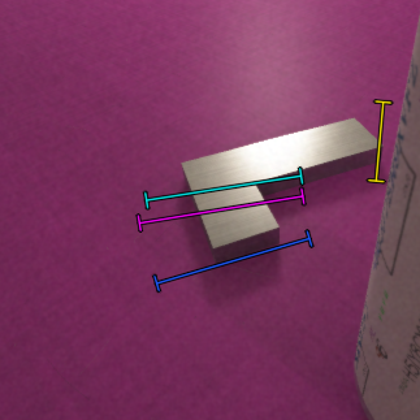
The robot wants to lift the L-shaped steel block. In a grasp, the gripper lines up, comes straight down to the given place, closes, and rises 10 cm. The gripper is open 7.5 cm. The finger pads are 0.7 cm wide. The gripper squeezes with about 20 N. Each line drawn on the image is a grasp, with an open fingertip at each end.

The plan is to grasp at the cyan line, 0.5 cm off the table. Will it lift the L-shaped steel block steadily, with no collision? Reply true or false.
false
